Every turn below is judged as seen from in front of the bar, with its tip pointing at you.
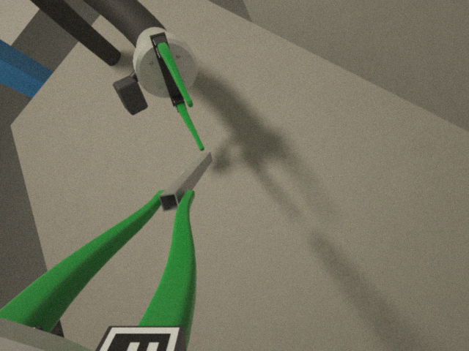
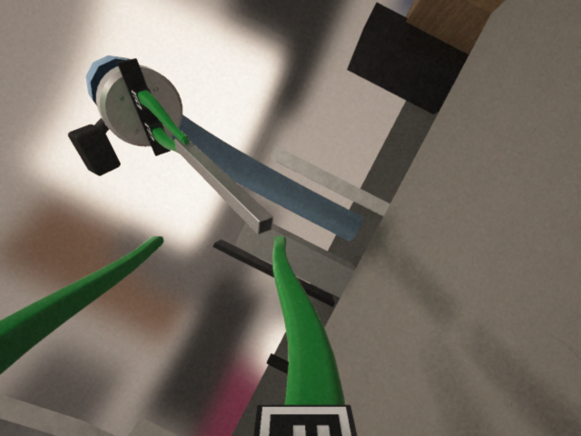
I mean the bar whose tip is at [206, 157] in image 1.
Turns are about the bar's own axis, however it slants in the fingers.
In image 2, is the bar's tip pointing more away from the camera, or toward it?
Toward
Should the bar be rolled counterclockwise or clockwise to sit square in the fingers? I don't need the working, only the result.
Counterclockwise
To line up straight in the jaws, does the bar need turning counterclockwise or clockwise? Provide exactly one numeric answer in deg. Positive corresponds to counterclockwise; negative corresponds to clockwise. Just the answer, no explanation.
12
